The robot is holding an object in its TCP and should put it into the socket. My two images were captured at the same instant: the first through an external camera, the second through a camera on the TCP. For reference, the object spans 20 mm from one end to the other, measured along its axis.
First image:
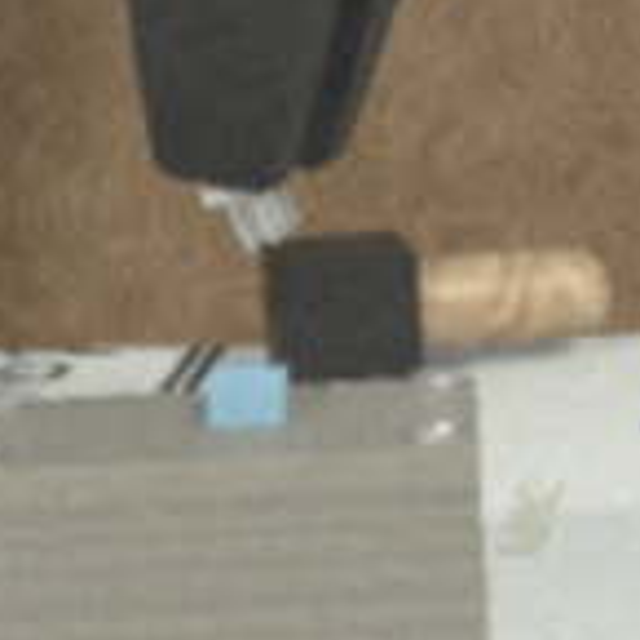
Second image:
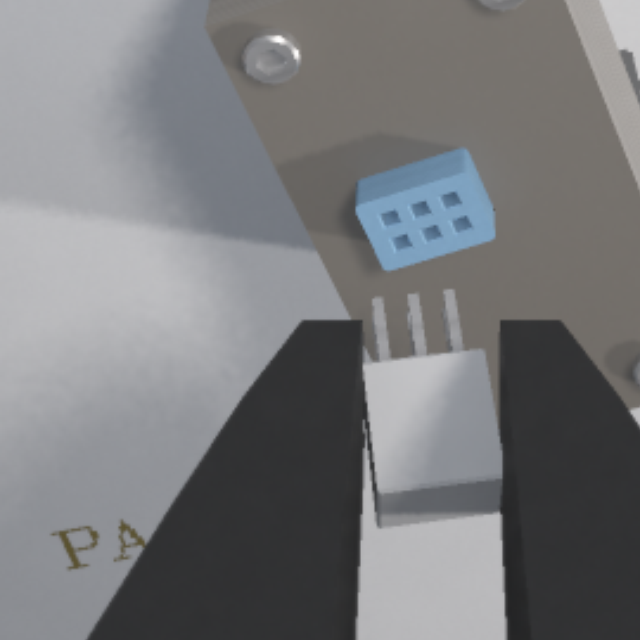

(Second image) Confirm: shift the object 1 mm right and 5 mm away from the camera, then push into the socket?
No. Swing the object's back end 7° left and 20° towards the camera, pivoting on its tip. Turn it 20° counterclockwise, as seen from its back end. Then make that move, and guide it straight in.
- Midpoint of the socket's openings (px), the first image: (246, 379)
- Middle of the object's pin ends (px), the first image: (275, 236)
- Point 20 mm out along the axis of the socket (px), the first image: (236, 223)
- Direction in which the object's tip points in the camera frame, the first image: [0.41, 0.90, 0.15]
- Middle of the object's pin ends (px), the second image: (412, 305)
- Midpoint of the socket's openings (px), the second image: (425, 222)
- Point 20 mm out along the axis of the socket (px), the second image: (427, 354)
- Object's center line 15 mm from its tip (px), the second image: (433, 454)
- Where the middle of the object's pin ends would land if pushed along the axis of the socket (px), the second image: (412, 188)
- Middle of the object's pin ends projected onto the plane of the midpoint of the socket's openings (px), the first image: (283, 377)
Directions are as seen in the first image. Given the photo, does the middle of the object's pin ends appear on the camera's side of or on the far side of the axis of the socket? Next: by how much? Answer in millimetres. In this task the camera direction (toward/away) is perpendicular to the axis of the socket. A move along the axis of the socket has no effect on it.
Camera's side, 1 mm
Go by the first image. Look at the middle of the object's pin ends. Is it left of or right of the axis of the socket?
Right
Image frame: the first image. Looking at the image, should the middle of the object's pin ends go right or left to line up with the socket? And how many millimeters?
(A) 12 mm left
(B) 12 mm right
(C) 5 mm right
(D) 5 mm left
D
